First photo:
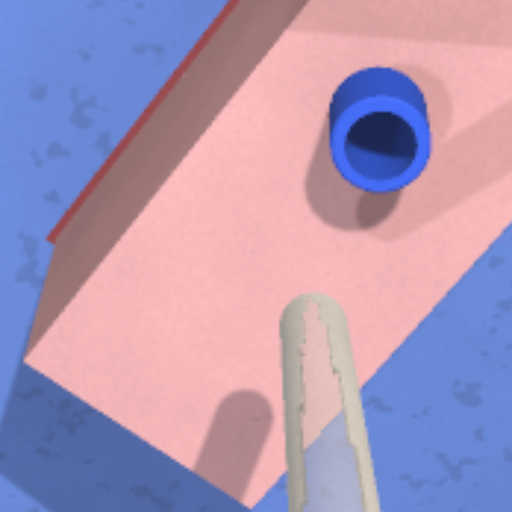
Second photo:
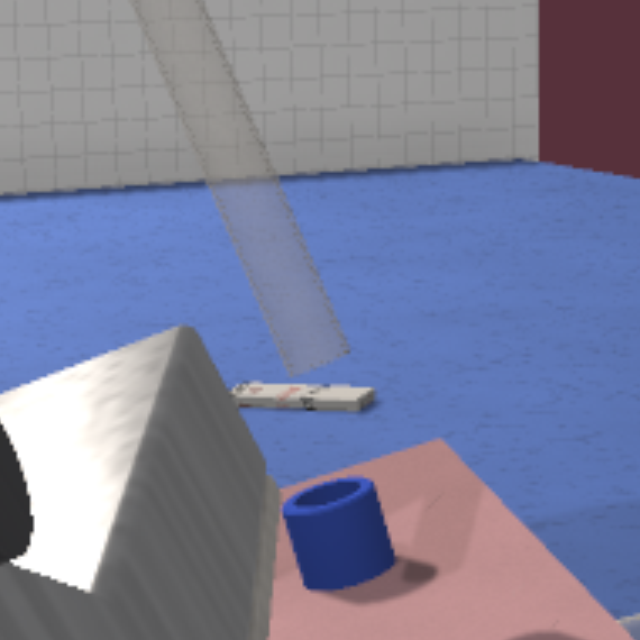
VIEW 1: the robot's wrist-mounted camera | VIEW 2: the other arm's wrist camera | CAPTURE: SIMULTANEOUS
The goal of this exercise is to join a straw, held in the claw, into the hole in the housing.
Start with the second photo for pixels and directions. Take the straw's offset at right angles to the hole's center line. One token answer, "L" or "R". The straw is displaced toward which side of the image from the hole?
R
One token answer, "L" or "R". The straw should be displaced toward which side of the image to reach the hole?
L
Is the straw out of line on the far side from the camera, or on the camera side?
On the camera side, 16.7 mm.
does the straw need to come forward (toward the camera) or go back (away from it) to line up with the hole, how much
back, 16.7 mm
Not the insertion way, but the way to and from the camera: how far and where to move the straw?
16.7 mm farther from the camera
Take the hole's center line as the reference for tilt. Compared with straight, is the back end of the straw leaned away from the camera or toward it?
Away from the camera
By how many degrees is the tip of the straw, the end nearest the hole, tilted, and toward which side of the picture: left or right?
7° to the right
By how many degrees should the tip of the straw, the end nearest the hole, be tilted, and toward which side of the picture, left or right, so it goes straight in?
7° to the left
